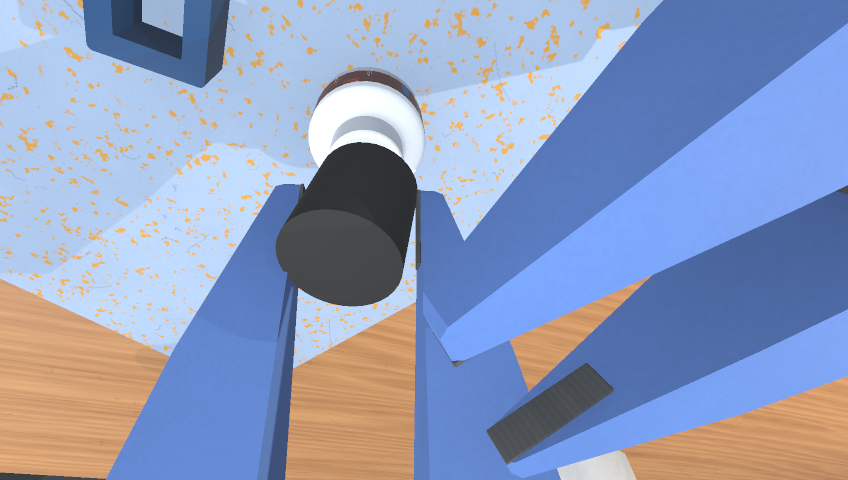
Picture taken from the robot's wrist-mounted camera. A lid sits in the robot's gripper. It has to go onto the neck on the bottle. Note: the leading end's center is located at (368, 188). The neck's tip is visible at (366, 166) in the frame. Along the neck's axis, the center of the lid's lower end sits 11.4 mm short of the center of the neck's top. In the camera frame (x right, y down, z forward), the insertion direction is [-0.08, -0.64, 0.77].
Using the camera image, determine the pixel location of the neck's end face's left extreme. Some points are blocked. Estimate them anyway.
(329, 162)

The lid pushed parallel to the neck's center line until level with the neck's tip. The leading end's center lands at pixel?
(369, 167)

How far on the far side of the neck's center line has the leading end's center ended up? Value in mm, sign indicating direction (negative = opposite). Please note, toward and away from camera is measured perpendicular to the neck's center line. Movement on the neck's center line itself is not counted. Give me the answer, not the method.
0.2

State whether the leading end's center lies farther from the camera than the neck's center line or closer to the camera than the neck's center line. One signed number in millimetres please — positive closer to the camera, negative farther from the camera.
-0.2

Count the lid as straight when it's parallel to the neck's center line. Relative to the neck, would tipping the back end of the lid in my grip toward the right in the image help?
Yes

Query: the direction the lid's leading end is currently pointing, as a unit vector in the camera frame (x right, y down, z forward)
[0.09, -0.62, 0.78]
